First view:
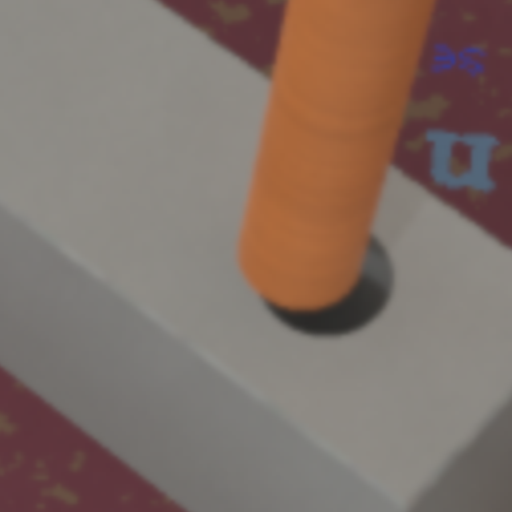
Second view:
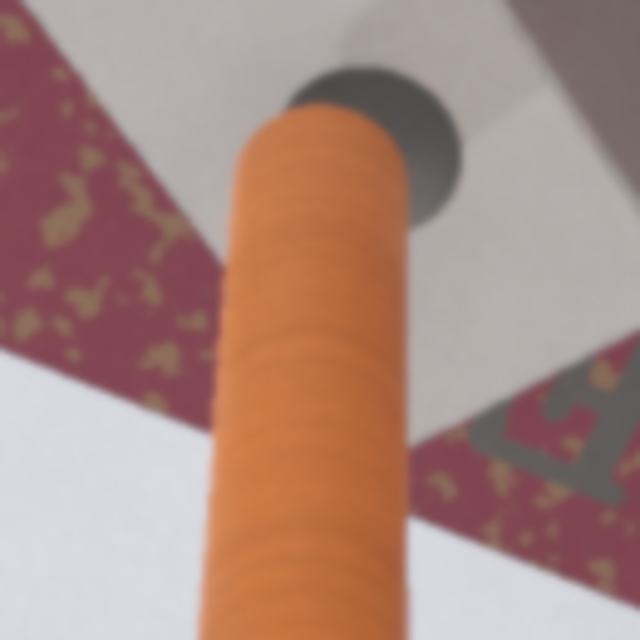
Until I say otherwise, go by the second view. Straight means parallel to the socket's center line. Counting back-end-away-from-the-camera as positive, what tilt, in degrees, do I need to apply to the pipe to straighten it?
2 degrees

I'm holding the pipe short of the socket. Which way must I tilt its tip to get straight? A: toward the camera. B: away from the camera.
A

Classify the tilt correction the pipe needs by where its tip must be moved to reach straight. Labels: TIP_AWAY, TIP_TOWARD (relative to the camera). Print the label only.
TIP_TOWARD

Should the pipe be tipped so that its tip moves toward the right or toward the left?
Its tip should move toward the right.

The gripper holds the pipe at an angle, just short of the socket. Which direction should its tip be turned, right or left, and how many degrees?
Right, 7 degrees

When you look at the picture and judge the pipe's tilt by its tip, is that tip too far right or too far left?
The tip is too far left.

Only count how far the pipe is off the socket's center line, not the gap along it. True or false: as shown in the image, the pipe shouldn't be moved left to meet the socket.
True
